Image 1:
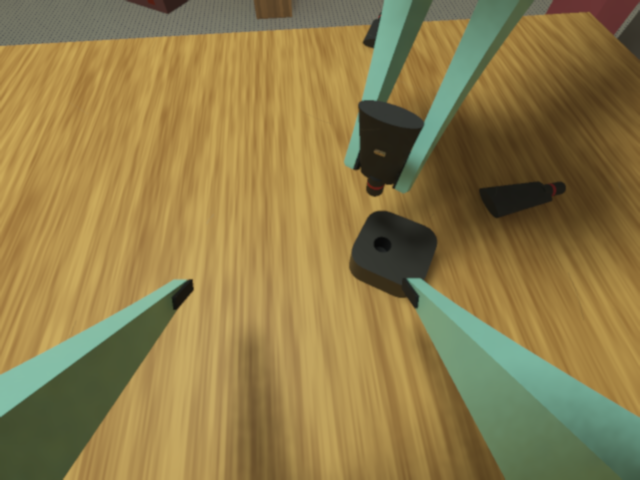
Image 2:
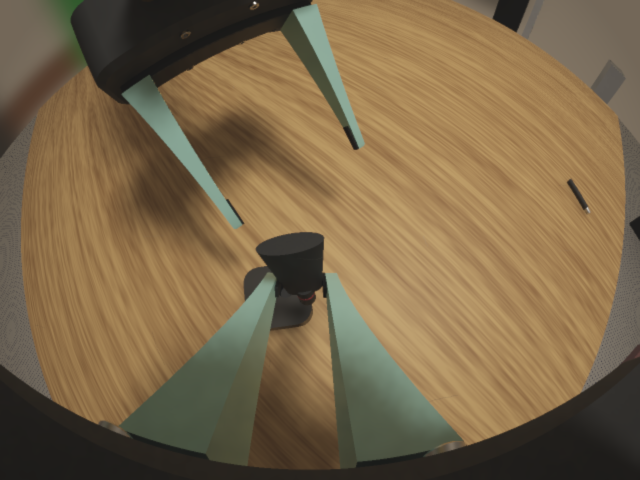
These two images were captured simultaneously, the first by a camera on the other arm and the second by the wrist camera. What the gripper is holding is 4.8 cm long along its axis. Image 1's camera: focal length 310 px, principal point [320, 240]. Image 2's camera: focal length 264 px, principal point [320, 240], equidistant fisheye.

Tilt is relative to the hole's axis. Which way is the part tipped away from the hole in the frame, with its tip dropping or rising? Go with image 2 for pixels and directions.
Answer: dropping

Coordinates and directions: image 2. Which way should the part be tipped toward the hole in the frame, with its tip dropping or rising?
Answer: rising

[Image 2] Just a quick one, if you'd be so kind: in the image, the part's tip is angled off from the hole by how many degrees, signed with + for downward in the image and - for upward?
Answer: +10°

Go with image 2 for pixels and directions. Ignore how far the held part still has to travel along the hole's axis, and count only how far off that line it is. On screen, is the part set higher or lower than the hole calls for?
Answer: lower

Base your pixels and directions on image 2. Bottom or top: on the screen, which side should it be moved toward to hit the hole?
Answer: top

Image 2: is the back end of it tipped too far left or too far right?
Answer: left

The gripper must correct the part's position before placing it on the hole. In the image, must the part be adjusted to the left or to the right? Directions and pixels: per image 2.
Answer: To the left

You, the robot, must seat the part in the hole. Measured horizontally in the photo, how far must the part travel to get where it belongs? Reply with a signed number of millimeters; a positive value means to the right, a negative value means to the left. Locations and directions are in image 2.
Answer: -14.2 mm

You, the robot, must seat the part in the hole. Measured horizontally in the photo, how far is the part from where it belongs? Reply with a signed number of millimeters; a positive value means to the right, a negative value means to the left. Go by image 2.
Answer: +14.2 mm
